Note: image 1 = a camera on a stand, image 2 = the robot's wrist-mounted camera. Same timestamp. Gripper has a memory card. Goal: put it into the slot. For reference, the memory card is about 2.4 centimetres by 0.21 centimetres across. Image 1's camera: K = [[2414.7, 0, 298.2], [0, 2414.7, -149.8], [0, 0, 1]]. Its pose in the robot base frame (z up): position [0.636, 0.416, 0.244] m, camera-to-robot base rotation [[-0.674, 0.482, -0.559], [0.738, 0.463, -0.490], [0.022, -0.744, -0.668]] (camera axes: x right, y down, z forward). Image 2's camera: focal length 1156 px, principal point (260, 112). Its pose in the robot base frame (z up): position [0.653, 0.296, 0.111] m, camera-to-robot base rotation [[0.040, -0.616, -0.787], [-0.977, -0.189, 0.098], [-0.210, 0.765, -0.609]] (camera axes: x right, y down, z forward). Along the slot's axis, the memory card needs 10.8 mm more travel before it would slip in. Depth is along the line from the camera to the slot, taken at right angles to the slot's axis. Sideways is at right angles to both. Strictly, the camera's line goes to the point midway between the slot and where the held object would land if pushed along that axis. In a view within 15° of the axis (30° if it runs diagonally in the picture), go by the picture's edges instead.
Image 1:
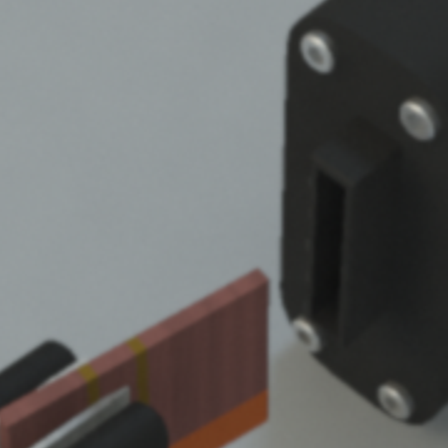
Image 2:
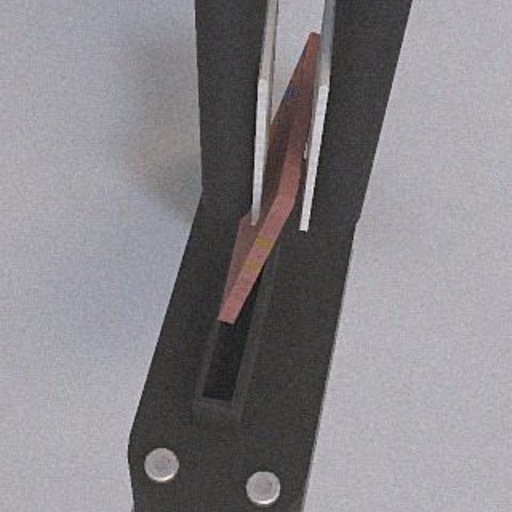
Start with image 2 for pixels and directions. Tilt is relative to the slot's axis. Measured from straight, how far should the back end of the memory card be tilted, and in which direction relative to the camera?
2.8°, away from the camera

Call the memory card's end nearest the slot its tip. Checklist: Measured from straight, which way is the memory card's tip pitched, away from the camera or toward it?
The tip is pitched 2.8° away from the camera.

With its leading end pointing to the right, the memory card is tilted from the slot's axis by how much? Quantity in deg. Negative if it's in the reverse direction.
-11.0

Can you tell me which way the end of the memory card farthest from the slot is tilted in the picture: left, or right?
Right

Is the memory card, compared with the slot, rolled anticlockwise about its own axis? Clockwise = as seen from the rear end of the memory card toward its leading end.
Yes

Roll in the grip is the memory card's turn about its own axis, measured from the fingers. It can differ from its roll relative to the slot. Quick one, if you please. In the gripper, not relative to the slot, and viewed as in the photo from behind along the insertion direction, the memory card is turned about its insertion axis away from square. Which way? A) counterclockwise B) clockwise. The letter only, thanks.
B

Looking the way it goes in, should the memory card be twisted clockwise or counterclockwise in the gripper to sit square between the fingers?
It should be twisted counterclockwise in the gripper.

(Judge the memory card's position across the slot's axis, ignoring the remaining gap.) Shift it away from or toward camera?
Toward

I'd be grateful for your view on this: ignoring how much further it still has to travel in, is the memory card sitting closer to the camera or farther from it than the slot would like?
farther

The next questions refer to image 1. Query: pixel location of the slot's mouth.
(327, 255)

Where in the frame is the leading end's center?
(264, 345)

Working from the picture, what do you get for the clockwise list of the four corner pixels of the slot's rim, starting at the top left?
(317, 167), (345, 188), (337, 338), (310, 318)

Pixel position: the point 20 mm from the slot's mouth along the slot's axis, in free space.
(199, 365)

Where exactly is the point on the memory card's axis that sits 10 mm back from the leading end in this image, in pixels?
(187, 389)

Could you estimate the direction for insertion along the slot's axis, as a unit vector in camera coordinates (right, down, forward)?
[0.67, -0.48, 0.56]

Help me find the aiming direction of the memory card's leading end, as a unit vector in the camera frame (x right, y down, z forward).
[0.81, -0.37, 0.46]

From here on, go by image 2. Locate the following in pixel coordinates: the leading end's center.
(242, 243)

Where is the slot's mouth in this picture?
(237, 314)

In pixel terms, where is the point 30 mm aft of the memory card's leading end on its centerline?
(299, 121)

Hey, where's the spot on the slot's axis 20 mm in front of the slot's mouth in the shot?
(241, 238)

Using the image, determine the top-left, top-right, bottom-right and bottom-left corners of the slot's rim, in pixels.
(244, 234), (271, 239), (231, 402), (201, 395)

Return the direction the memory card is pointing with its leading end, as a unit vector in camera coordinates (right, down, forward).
[-0.23, 0.56, 0.80]

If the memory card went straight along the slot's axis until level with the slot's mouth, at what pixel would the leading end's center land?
(240, 283)

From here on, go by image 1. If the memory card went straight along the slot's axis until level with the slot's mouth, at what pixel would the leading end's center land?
(331, 287)
